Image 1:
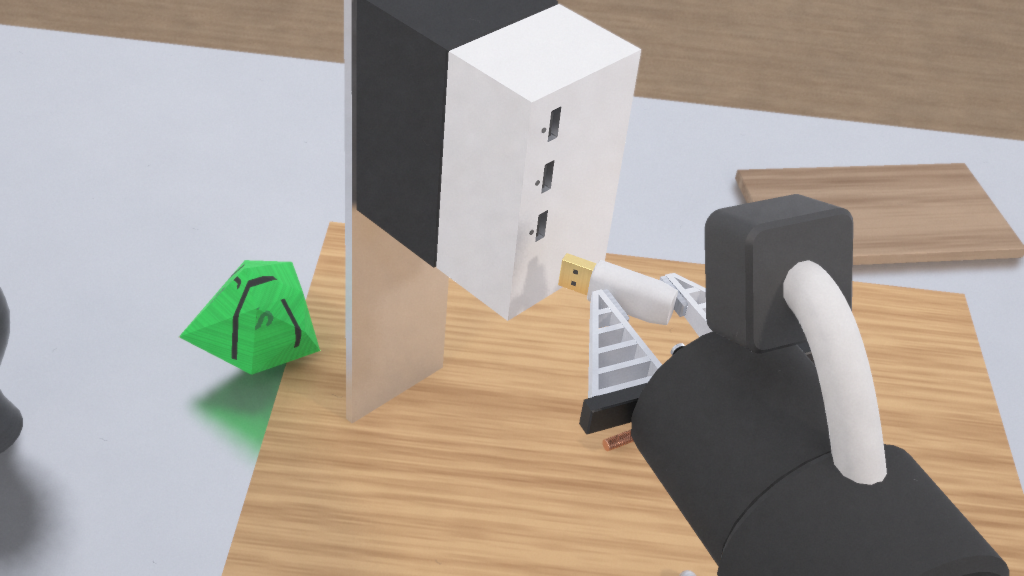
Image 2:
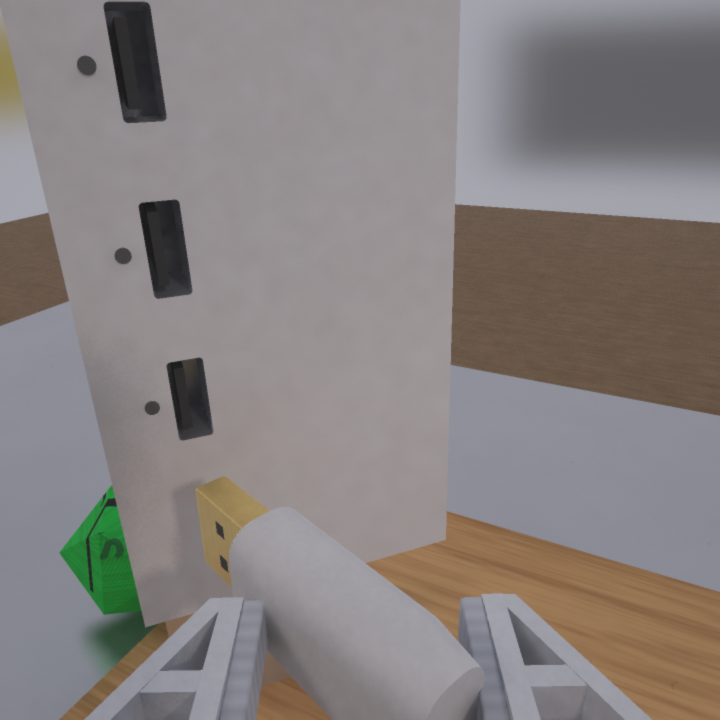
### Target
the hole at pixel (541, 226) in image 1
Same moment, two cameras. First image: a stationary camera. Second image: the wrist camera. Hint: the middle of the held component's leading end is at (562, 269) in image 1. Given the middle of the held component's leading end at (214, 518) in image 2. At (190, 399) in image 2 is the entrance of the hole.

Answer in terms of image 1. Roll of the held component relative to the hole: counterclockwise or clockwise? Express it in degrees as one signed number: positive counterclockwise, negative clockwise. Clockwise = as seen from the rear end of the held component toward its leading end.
-1
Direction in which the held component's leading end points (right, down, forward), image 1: [-0.91, -0.33, 0.25]
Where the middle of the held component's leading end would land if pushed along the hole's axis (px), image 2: (201, 471)

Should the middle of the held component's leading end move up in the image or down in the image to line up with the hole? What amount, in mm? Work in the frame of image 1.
8.4 mm up

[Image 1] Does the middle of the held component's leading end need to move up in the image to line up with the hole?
Yes
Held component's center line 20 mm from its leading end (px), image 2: (306, 600)
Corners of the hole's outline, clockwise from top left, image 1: (538, 215), (548, 209), (544, 236), (535, 242)
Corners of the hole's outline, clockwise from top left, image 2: (165, 363), (202, 356), (213, 434), (179, 441)
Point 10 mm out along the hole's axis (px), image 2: (200, 433)
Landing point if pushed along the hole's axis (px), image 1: (538, 252)

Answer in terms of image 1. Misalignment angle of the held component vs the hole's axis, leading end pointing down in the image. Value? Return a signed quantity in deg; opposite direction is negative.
15
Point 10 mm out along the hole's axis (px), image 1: (562, 240)
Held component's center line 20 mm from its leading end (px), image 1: (614, 287)

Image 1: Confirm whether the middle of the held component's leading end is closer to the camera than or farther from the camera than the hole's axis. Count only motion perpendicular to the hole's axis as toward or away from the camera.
Farther

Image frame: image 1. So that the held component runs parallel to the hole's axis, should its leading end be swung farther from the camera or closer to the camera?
Farther

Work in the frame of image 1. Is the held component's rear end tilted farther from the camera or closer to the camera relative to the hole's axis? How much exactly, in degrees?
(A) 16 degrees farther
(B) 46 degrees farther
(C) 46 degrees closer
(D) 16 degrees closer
A

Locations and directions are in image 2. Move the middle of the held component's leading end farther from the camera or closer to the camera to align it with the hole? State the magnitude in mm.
12.0 mm closer

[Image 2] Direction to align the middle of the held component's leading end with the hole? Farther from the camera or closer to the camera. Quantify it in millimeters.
12.0 mm closer
